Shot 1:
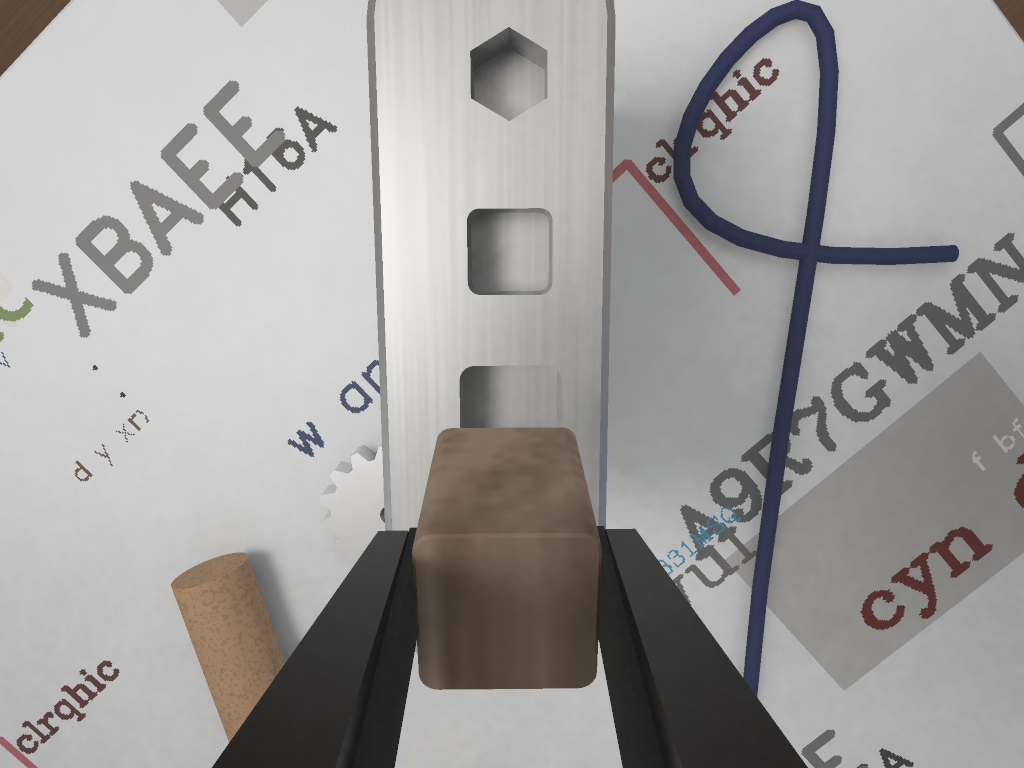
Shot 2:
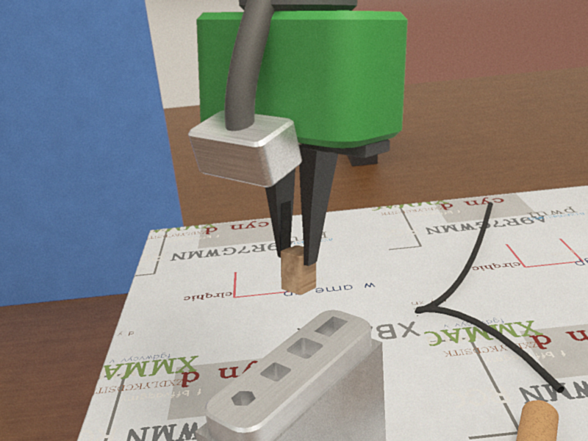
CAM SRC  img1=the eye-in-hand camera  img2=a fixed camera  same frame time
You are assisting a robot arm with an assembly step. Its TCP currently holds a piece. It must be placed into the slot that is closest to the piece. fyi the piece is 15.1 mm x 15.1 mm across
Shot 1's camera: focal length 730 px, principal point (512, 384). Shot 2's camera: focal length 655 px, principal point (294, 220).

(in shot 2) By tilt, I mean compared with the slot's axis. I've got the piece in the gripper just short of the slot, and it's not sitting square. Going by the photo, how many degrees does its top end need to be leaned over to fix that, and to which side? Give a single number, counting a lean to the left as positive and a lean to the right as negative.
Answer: 5°
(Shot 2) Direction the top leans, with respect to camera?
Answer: Away from the camera.
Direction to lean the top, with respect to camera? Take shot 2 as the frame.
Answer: Toward the camera.
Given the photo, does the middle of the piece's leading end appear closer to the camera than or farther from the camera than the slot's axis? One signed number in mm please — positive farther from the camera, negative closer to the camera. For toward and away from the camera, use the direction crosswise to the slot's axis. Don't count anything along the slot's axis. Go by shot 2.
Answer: -1
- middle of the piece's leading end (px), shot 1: (506, 489)
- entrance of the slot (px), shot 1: (510, 415)
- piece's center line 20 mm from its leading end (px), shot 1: (507, 598)
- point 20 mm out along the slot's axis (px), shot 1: (510, 447)
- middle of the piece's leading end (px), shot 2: (298, 288)
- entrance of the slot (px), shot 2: (304, 347)
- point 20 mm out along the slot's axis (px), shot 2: (302, 319)
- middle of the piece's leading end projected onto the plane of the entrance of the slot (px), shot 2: (304, 348)
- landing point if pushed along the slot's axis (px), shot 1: (508, 410)
